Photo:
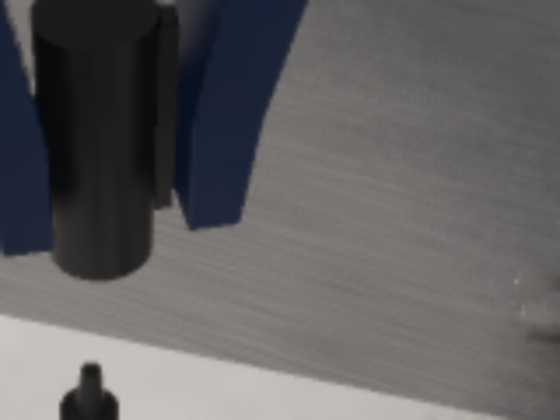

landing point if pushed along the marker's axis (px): (94, 357)

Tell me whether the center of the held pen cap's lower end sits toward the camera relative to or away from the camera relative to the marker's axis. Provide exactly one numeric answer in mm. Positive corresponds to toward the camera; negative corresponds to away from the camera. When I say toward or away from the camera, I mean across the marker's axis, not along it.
-3

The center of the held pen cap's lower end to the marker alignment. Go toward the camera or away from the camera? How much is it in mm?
toward, 3 mm
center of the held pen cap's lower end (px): (100, 244)
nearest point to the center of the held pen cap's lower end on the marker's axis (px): (96, 256)
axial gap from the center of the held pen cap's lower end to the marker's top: 25 mm
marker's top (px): (91, 369)

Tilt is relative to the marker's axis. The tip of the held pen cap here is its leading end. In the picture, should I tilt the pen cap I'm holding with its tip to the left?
Yes
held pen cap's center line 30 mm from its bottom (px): (95, 69)
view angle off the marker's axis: 40 deg
